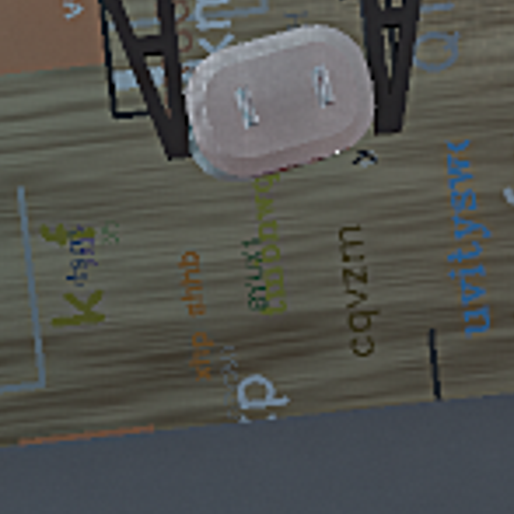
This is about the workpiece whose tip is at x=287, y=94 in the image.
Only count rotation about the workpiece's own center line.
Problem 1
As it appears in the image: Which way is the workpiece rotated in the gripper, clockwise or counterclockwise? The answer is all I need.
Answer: counterclockwise
